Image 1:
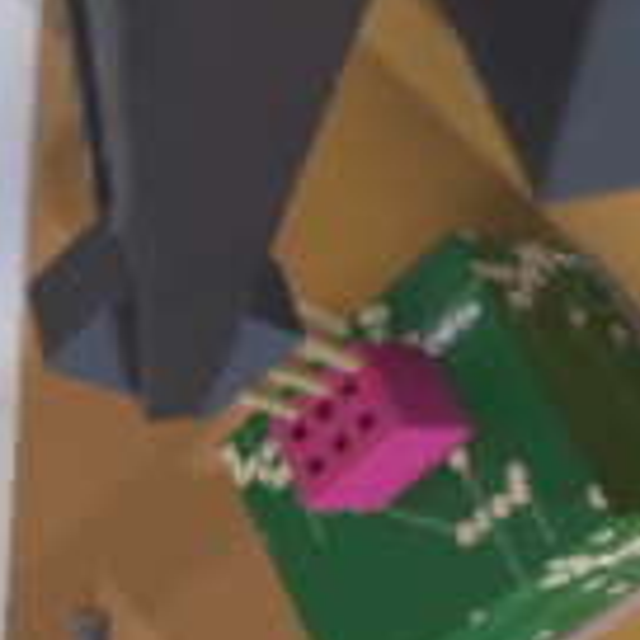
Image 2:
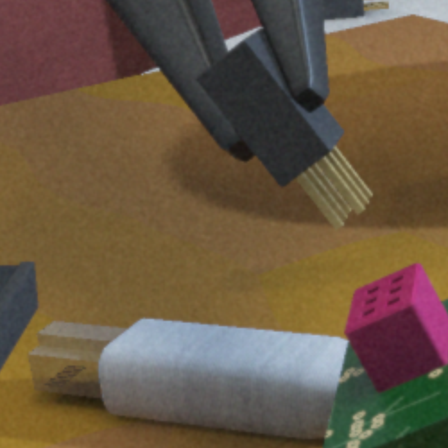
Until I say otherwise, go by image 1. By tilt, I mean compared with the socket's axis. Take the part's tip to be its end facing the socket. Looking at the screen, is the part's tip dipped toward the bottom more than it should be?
Yes

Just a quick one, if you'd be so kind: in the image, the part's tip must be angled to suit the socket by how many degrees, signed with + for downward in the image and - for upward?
-12.5°

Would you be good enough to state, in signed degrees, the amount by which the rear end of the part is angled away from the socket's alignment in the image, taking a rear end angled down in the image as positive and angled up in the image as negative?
-12.5°

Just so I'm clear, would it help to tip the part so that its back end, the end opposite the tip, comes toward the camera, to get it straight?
Yes

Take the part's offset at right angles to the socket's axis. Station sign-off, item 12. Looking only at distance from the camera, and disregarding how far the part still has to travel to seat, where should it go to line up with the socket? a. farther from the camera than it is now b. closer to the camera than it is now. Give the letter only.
a

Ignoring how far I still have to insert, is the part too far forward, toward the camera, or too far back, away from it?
It's too far forward.

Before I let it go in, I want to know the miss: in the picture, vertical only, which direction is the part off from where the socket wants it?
Up

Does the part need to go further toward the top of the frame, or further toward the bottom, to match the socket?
Further toward the bottom

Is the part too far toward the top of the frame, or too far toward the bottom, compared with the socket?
Too far toward the top
